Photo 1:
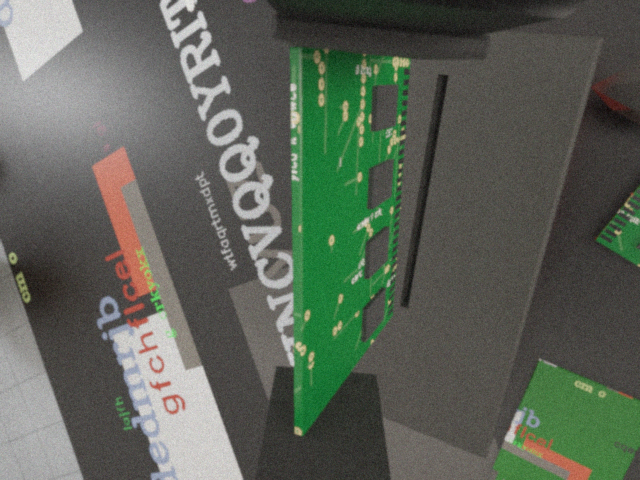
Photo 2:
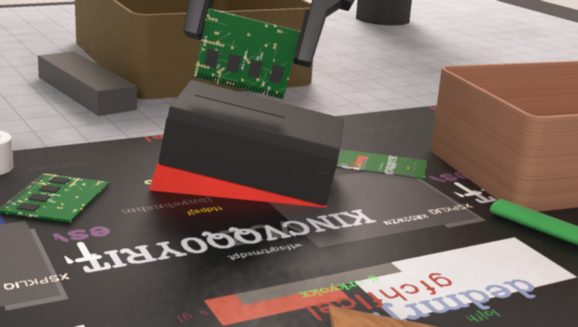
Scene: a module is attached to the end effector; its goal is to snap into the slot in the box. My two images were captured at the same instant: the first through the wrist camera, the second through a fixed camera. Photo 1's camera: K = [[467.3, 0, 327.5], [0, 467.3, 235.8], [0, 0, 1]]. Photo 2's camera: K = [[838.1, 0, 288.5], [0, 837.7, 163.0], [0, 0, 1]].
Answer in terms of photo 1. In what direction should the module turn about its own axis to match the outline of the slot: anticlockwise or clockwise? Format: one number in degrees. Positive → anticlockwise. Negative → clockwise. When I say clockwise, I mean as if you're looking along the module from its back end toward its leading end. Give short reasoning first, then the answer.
Across its leading end, its midline runs from (390, 310) to (406, 62)
Matched to the slot, that would run from (381, 308) to (417, 63)
So it's rolled about 4° anticlockwise
Answer: -4
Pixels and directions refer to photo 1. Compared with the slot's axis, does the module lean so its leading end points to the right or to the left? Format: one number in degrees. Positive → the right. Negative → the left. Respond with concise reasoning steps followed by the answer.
Leading end at (397, 197)
30 mm back along its center line: (342, 237)
If it were straight, that would be at (342, 234)
The difference has a component of 0.9 px to the left
At about 5.44 px/mm, that's 0.9 / 5.44 = 0.2 mm
Its back end leans asin(0.2 / 30) = 0° that way
Answer: 0
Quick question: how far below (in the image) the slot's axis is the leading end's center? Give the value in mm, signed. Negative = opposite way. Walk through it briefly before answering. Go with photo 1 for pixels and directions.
Leading end at (397, 197), slot at (421, 201)
Gap along the axis ≈ 12.6 mm
Pushed straight in, it lands at (413, 187)
Its miss has a component of 13.3 px toward the top of the picture
Scale that way ≈ 3.97 px/mm
Offset = 13.3 / 3.97 = 3.4 mm
Answer: -3.4
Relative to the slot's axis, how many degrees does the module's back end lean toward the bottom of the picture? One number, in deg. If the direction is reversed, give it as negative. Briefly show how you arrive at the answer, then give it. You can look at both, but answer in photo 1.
Leading end at (397, 197)
30 mm back along its center line: (342, 237)
If it were straight, that would be at (342, 234)
The difference has a component of 3.1 px toward the bottom of the picture
At about 5.61 px/mm, that's 3.1 / 5.61 = 0.6 mm
Its back end leans asin(0.6 / 30) = 1° that way, so its leading end points toward the top of the picture
Answer: +1
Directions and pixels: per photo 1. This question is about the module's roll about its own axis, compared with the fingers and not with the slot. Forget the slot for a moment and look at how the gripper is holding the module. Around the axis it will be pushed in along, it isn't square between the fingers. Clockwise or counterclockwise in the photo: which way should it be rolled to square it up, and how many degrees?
clockwise, 4 degrees
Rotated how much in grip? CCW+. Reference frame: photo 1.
+4°
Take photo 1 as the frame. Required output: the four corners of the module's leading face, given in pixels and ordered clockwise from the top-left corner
(403, 62), (410, 62), (393, 311), (387, 309)
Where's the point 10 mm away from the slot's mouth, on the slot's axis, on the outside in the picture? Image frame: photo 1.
(410, 210)
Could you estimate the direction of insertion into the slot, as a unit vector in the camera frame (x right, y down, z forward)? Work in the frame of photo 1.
[0.44, -0.28, 0.86]
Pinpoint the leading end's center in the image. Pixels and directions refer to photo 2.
(238, 88)
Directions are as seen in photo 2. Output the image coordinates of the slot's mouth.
(240, 106)
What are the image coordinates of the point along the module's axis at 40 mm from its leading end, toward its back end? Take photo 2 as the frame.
(252, 28)
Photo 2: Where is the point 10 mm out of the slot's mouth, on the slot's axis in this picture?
(243, 92)
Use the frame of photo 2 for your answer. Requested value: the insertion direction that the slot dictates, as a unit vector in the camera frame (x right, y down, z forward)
[-0.22, 0.90, 0.38]
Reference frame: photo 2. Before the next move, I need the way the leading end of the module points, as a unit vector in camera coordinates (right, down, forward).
[-0.24, 0.89, 0.38]
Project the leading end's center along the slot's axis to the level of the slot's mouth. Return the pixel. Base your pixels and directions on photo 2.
(234, 106)
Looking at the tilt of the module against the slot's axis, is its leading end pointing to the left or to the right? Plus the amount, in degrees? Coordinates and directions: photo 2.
Left, 1°
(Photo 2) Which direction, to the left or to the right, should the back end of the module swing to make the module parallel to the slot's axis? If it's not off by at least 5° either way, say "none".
none
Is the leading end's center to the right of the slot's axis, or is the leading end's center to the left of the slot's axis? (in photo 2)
Left
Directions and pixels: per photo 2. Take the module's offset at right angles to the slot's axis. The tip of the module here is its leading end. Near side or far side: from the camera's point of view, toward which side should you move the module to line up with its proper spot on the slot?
Far side
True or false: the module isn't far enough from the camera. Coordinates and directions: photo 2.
True
